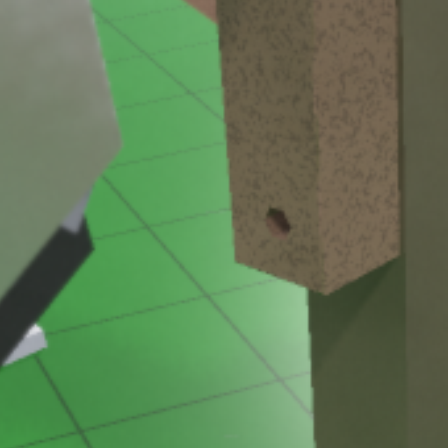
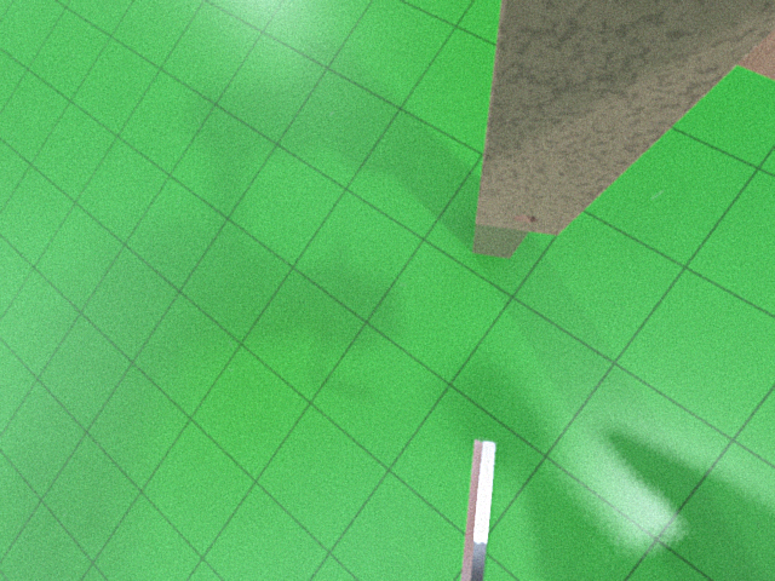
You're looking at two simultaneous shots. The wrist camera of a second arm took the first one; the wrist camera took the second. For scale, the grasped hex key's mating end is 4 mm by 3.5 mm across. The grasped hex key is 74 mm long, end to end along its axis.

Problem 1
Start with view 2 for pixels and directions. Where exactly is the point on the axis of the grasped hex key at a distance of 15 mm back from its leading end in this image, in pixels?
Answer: (477, 531)
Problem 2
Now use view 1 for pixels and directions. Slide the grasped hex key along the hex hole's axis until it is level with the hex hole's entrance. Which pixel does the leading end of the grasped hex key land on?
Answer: (278, 217)
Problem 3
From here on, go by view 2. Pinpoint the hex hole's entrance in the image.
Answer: (525, 218)
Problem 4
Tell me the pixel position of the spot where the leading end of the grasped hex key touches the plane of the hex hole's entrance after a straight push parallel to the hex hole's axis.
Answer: (527, 217)
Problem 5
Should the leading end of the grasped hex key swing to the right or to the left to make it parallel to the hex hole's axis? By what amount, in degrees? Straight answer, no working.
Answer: 5 deg right
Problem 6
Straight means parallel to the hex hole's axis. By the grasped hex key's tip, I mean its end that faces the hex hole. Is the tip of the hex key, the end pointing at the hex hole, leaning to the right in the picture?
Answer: No
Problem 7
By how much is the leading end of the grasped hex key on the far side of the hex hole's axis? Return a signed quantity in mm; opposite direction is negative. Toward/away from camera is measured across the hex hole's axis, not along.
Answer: -0.9
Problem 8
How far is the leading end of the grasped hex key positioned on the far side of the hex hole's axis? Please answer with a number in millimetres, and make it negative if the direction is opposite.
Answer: -0.9
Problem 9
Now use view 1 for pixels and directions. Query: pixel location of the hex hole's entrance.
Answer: (277, 223)
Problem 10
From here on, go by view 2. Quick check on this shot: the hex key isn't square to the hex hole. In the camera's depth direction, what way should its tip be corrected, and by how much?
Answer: Toward the camera, 5°
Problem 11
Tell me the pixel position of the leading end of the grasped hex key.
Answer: (486, 439)
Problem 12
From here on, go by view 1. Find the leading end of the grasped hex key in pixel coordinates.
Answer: (36, 337)
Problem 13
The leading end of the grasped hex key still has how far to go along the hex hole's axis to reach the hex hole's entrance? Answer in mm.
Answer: 40.8 mm
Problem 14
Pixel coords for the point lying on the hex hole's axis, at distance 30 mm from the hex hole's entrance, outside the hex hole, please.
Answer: (106, 309)
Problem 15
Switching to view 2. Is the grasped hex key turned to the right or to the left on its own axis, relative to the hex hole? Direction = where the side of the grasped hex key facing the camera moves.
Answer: right
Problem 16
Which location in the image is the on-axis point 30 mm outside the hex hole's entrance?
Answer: (495, 378)
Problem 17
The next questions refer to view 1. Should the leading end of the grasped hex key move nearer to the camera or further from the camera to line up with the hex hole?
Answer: further
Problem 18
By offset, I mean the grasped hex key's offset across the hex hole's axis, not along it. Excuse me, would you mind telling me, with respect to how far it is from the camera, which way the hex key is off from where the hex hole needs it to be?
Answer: Too near the camera
